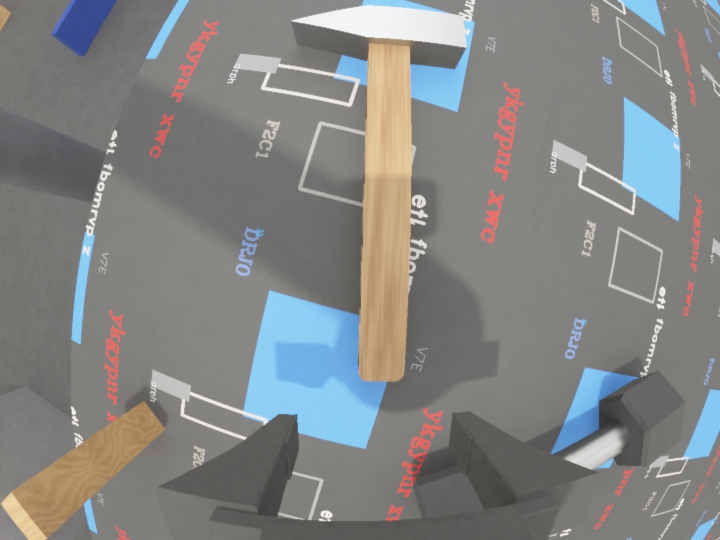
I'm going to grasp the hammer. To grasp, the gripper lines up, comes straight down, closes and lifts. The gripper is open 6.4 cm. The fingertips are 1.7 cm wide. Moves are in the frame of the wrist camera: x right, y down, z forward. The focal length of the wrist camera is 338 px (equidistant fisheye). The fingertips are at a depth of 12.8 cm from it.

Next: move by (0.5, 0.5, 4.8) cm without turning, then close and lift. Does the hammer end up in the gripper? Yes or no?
No

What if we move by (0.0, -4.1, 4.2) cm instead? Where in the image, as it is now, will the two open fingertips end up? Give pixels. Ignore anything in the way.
(309, 320) and (434, 320)

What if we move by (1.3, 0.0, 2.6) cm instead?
(333, 408) and (462, 404)

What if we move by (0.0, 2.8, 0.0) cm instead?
(302, 485) and (444, 482)

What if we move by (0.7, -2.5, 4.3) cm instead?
(323, 350) and (444, 349)

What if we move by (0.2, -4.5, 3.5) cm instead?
(310, 315) and (440, 316)

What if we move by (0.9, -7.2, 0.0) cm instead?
(316, 257) and (479, 259)

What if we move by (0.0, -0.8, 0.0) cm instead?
(297, 413) and (451, 412)

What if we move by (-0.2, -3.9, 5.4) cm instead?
(309, 320) and (425, 321)
